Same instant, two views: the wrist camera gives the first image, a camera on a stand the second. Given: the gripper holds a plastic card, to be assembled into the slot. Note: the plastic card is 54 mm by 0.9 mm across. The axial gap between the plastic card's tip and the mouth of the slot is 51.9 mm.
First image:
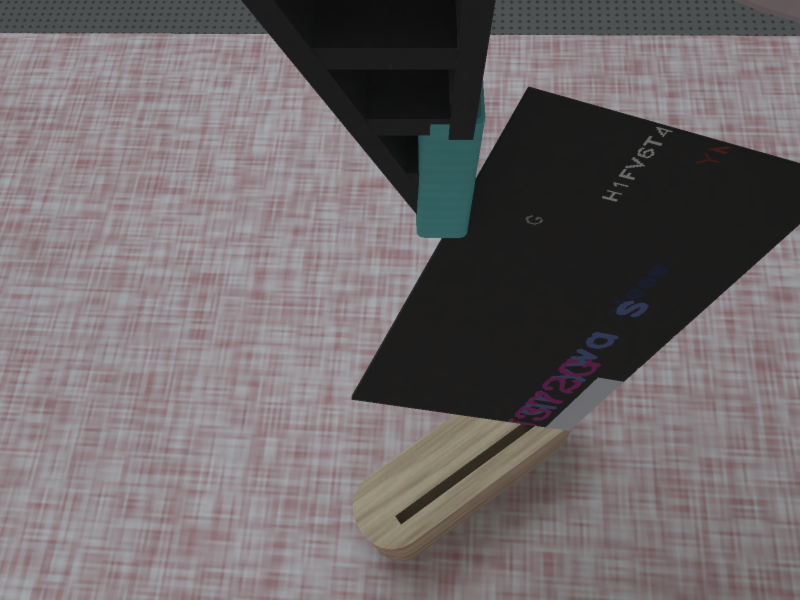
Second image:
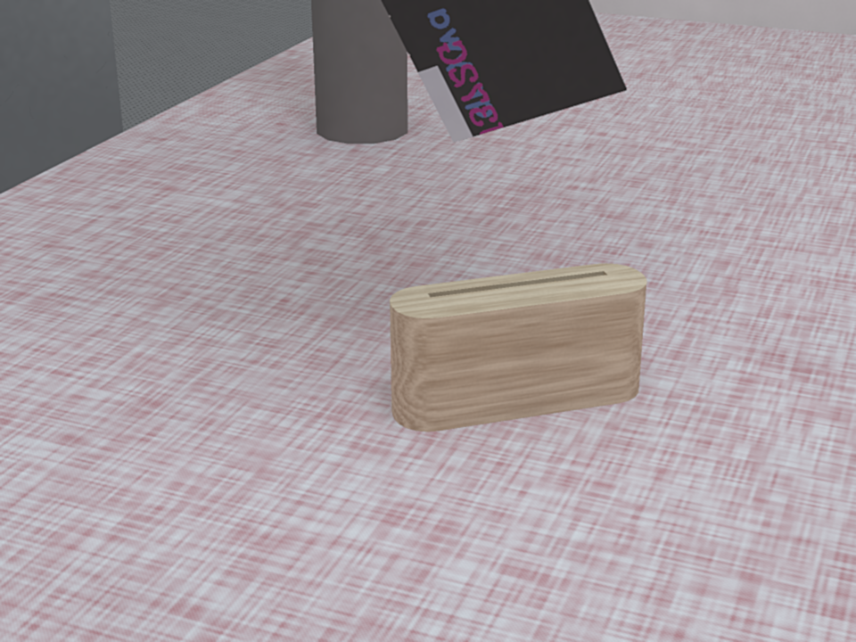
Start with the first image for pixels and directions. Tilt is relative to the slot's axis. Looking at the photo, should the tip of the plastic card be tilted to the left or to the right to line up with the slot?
To the right.

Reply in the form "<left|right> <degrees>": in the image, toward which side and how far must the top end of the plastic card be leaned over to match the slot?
left 22

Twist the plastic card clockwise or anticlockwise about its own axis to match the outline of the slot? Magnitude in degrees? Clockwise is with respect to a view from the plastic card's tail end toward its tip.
anticlockwise, 35°

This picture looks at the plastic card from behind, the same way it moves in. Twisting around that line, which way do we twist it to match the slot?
Counterclockwise.

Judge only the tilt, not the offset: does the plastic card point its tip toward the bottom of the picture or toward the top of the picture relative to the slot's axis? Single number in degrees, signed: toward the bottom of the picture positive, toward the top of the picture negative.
+12

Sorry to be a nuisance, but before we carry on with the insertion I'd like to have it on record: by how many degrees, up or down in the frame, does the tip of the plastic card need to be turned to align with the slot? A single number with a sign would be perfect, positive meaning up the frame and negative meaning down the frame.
+12°

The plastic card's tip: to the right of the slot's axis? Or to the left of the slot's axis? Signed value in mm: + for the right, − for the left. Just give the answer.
-4.1

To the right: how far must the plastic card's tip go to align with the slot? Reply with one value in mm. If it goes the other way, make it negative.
+4.1

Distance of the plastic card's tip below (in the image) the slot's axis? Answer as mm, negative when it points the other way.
-0.2

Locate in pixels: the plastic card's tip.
(464, 414)

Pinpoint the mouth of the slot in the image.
(476, 462)

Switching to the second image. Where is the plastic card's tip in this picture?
(537, 117)

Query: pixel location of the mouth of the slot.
(518, 283)

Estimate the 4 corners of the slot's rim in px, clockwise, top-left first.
(427, 293), (603, 271), (607, 274), (430, 297)

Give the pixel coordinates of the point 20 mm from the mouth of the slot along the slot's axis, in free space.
(520, 221)

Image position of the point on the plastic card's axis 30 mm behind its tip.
(493, 23)

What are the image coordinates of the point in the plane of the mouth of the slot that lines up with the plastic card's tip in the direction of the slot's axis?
(532, 285)

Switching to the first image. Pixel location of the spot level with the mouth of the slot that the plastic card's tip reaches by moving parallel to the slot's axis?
(462, 462)

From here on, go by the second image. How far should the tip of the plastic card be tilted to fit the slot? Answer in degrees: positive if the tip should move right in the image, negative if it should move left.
-25°

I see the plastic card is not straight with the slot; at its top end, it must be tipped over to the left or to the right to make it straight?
It must be tipped to the right.

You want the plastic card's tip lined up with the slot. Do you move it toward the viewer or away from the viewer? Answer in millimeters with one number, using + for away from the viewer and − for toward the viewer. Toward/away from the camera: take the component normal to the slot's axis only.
+1.2
